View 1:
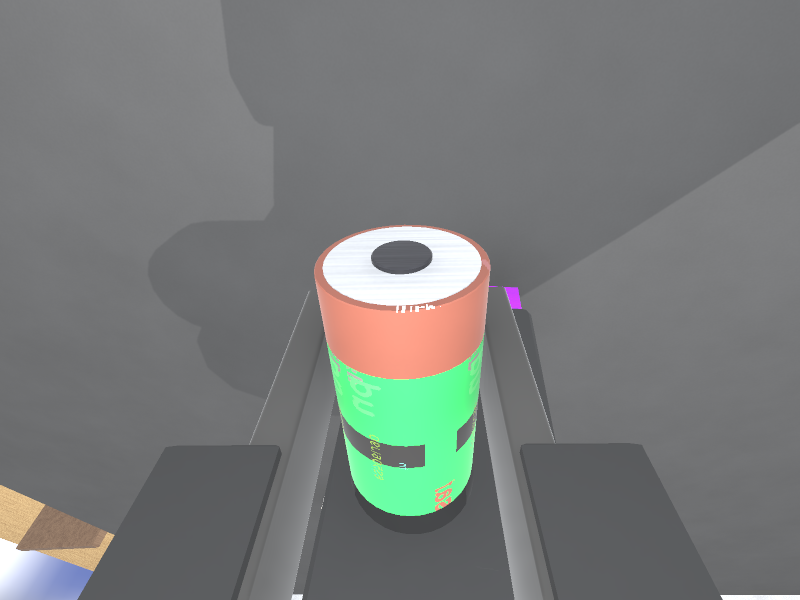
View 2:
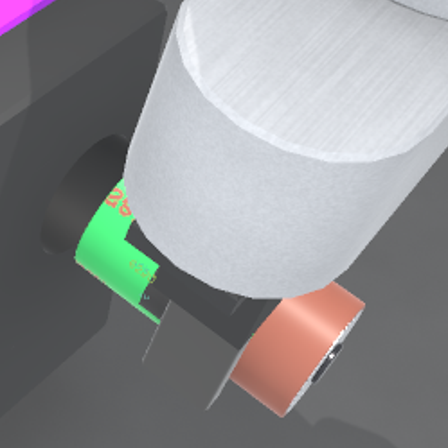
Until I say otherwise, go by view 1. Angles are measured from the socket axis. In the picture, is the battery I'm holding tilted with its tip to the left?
No
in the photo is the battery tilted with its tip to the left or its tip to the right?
right
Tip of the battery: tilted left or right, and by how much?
Right by 4°
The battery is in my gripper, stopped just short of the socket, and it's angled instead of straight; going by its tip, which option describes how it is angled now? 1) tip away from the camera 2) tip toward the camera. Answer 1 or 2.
2
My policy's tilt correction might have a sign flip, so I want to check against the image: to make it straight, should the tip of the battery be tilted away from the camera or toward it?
The tip should be tilted away from the camera.
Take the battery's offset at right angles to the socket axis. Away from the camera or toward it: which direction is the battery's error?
Toward the camera.
